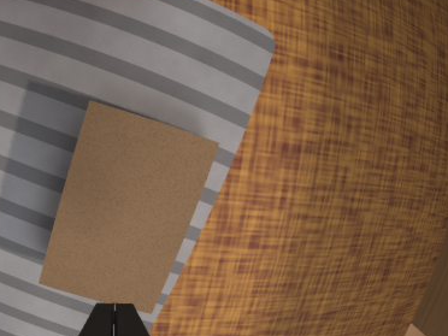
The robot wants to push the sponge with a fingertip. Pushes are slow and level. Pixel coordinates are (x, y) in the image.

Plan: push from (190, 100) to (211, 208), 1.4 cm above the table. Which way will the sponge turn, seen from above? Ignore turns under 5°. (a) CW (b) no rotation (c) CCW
a
